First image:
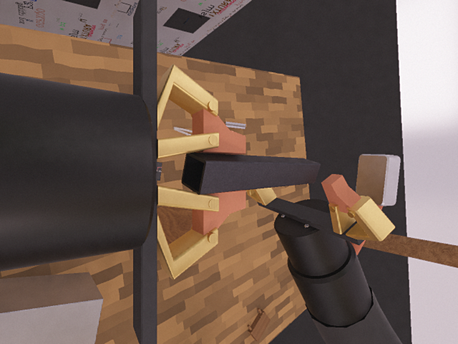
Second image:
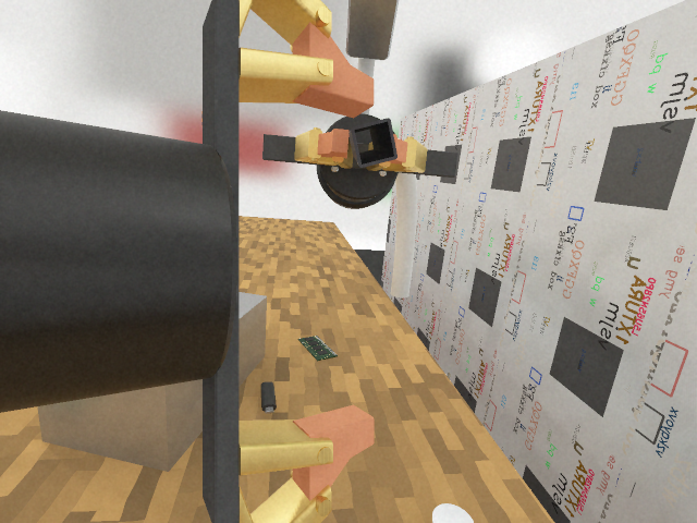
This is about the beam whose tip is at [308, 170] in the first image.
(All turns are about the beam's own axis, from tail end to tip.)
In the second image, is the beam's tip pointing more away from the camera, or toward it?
toward
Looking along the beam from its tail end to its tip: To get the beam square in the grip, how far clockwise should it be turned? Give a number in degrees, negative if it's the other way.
-19
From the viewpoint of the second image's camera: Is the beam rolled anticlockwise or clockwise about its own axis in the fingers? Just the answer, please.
anticlockwise
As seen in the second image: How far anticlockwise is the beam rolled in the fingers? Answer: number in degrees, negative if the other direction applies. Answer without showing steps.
19
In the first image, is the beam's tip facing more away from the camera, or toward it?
away
